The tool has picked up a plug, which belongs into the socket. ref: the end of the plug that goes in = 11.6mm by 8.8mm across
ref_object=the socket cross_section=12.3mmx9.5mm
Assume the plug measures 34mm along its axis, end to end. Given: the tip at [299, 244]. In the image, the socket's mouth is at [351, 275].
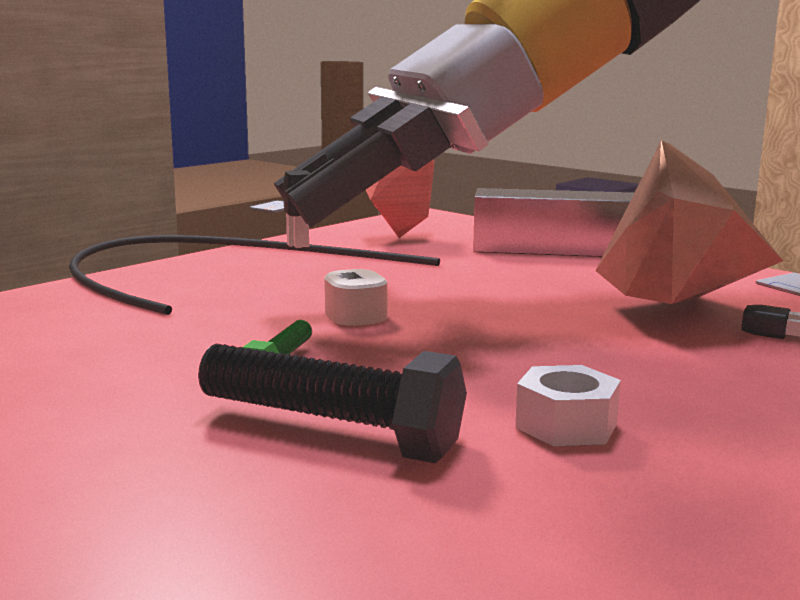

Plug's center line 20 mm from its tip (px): [298, 202]
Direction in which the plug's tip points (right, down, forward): [-0.01, 0.96, 0.28]
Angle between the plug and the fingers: 58 deg
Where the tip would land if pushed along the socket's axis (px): [300, 280]
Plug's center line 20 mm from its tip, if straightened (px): [298, 202]
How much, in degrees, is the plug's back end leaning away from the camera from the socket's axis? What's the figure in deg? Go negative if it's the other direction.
0
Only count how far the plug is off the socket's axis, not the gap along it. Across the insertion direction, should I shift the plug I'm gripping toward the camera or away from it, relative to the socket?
I should shift it away from the camera.
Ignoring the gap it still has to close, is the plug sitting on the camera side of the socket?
Yes
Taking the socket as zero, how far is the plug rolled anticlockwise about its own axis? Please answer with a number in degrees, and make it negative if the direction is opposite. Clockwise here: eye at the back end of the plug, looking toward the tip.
-3
